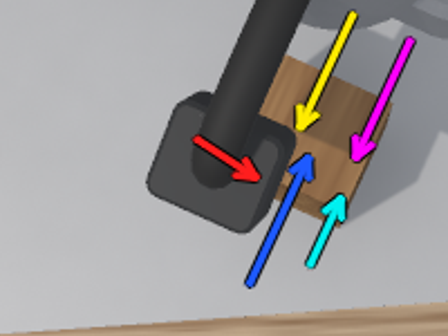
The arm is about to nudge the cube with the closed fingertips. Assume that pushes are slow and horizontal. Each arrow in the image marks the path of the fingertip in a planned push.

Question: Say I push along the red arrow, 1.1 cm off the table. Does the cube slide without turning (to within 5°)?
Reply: No.
